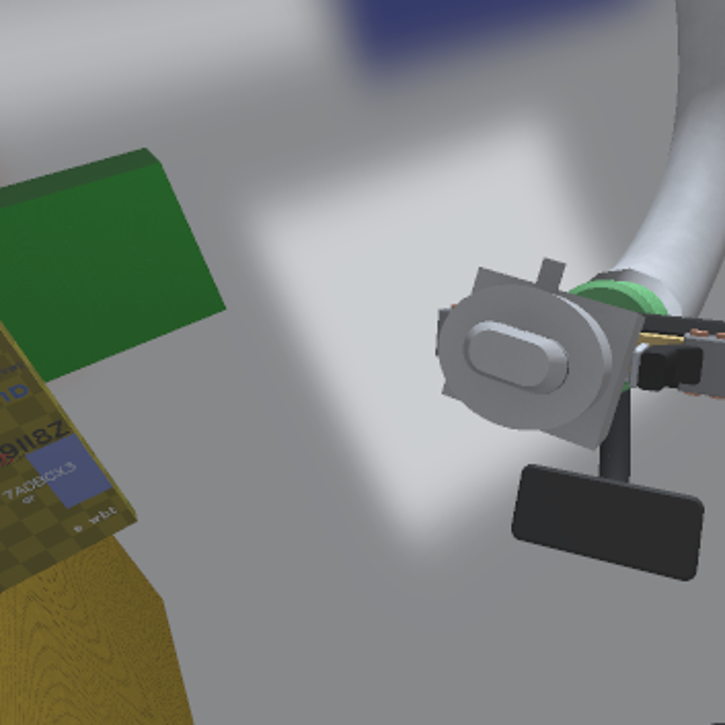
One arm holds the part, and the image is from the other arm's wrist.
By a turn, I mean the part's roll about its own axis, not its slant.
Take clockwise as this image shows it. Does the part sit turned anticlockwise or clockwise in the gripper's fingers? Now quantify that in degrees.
clockwise, 11 degrees
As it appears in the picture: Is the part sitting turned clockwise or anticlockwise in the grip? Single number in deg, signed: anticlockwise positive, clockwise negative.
-11
